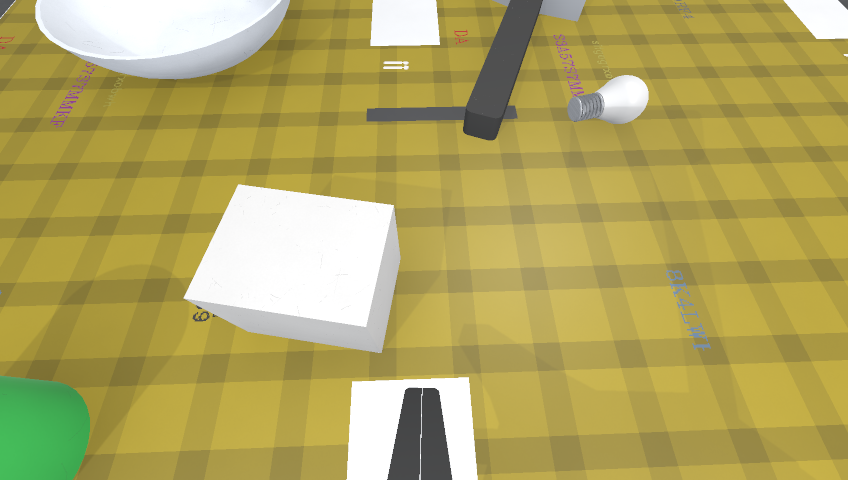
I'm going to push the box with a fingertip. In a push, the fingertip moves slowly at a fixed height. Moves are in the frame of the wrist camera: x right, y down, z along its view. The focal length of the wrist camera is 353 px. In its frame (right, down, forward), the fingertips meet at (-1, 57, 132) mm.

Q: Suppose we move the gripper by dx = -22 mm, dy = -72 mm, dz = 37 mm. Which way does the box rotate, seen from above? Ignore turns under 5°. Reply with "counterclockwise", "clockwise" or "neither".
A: counterclockwise

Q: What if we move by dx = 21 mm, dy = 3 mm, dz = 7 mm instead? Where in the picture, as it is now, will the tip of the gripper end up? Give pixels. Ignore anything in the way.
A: (476, 393)

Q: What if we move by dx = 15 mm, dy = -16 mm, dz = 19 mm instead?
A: (456, 336)

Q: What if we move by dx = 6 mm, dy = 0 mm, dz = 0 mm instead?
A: (438, 393)

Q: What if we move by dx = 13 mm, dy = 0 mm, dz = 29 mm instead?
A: (451, 365)

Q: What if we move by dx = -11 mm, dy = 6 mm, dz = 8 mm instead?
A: (394, 400)

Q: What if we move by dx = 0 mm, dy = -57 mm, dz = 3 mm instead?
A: (422, 239)

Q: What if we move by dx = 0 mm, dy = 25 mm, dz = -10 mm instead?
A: (421, 478)
